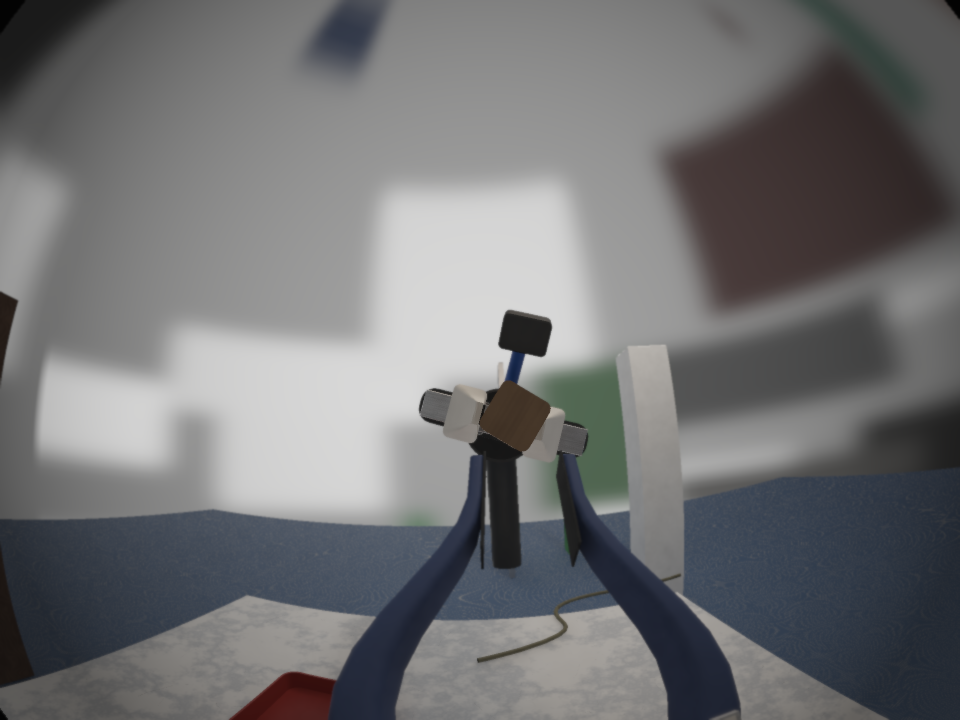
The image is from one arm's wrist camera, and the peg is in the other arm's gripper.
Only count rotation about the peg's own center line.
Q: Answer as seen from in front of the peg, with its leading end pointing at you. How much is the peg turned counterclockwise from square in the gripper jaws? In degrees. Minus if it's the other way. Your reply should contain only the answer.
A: -17
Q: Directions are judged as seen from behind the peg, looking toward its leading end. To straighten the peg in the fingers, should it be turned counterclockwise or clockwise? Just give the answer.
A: Clockwise
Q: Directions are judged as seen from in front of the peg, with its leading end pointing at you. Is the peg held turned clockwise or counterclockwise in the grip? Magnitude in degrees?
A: 17 deg clockwise
